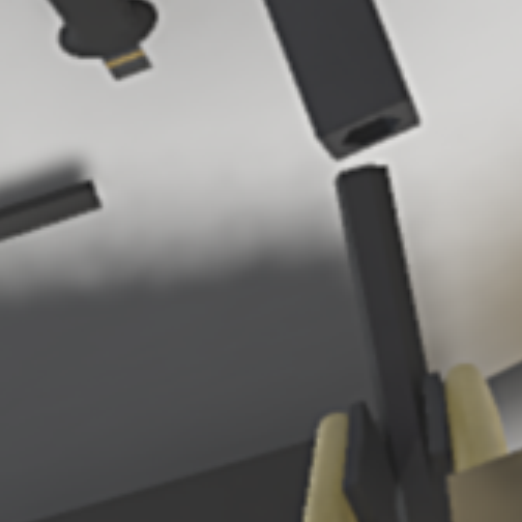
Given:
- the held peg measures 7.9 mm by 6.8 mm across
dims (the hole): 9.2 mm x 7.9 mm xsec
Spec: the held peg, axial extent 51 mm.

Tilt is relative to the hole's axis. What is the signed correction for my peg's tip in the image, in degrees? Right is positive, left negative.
-10°

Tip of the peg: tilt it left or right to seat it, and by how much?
Left by 10°

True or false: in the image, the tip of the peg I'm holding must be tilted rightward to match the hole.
False

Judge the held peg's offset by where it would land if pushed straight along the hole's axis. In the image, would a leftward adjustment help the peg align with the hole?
No

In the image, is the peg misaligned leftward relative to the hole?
Yes

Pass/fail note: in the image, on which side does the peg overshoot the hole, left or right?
Left

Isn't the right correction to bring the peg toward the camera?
No

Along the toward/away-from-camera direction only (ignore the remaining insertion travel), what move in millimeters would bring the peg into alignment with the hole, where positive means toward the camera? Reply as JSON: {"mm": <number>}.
{"mm": -3.5}

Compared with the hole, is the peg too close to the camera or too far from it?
Too close
